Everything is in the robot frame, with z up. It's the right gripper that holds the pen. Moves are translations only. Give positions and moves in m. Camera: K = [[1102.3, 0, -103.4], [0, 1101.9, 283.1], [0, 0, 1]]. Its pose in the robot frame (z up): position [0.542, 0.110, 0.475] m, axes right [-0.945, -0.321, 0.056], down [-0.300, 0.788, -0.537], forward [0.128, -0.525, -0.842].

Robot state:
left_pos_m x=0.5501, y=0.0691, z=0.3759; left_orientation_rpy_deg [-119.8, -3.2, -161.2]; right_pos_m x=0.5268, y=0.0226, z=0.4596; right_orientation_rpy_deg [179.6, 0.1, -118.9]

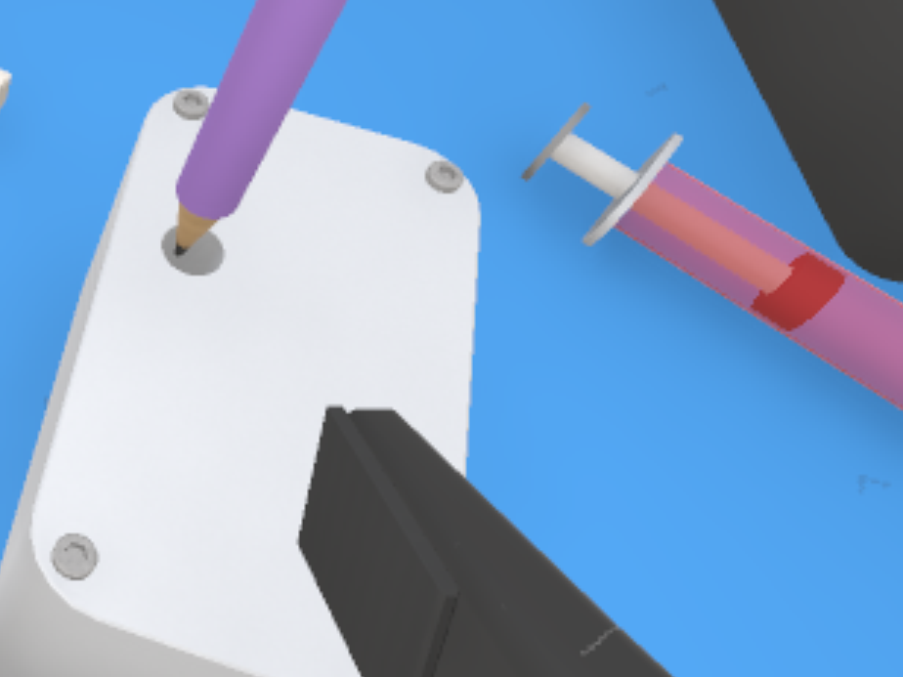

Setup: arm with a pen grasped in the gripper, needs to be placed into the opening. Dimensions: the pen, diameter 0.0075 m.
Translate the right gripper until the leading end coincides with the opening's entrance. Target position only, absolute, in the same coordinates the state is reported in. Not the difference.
x=0.5251, y=0.0210, z=0.4595
